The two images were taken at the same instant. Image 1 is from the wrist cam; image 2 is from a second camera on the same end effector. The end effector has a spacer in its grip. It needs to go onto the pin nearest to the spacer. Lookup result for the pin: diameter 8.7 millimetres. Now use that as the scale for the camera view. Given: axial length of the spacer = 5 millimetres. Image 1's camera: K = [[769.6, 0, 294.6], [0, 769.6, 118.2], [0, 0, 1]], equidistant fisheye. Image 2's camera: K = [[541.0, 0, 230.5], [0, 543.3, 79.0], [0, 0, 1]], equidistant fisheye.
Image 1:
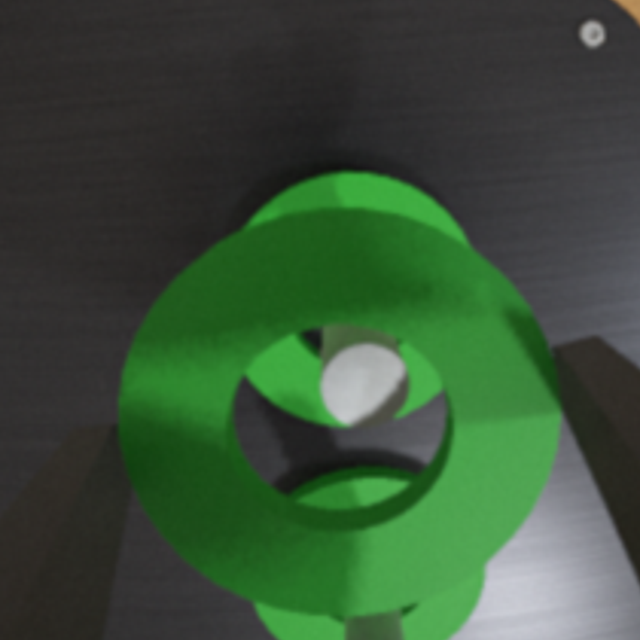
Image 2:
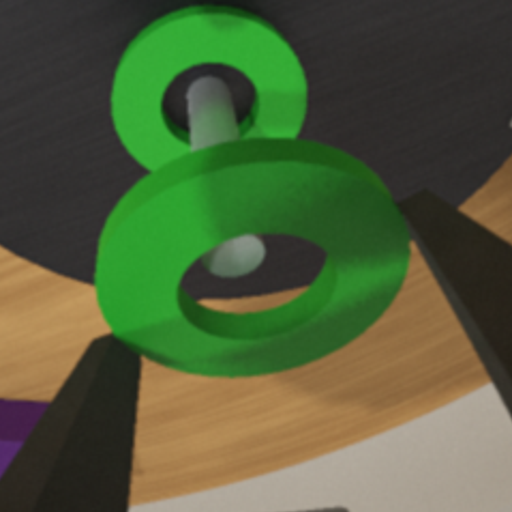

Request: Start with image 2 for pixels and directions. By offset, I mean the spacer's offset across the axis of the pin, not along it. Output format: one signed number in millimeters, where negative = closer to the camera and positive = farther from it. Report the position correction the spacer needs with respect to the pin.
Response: 1.9

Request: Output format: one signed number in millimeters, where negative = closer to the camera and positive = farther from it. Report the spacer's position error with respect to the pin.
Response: -1.9

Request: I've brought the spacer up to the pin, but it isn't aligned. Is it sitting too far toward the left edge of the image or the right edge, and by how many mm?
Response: The right edge, 2.3 mm
